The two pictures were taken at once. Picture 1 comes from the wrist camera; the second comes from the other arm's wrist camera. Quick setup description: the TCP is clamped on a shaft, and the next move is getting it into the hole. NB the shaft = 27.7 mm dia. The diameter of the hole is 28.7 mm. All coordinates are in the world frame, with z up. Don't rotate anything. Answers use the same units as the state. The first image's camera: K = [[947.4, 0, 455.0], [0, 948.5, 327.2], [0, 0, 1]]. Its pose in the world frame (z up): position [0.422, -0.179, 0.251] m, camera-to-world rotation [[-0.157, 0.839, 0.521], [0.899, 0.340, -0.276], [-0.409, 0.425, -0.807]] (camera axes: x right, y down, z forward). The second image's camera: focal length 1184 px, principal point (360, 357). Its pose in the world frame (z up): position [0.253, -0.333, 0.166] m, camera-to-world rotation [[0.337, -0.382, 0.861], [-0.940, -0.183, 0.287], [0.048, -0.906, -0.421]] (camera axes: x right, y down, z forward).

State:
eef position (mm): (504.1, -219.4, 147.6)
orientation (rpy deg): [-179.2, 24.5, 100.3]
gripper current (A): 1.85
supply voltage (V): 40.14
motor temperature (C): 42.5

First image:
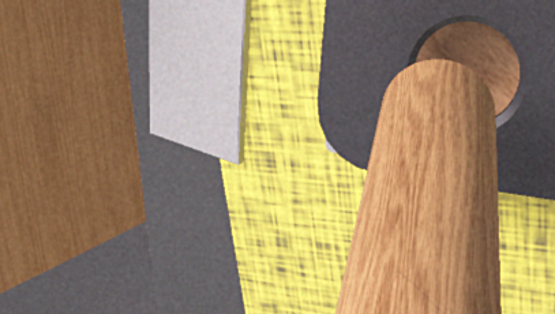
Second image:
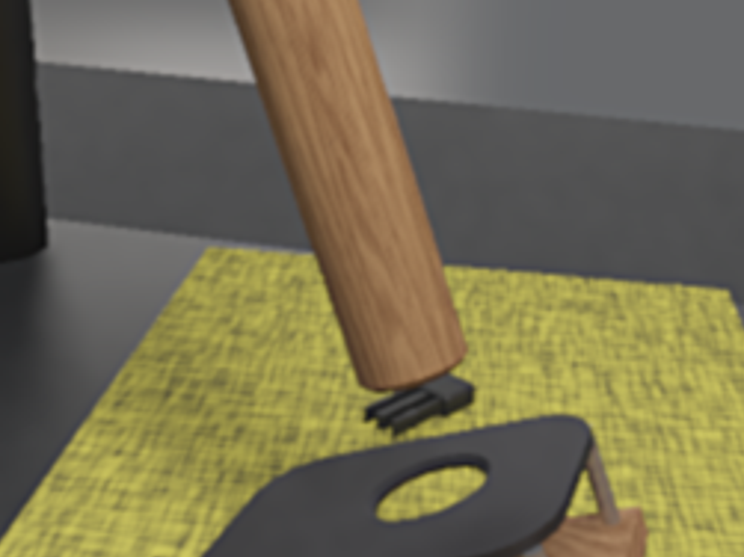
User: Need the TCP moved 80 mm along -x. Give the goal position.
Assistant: (424.1, -219.4, 147.6)
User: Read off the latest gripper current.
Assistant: 1.85 A
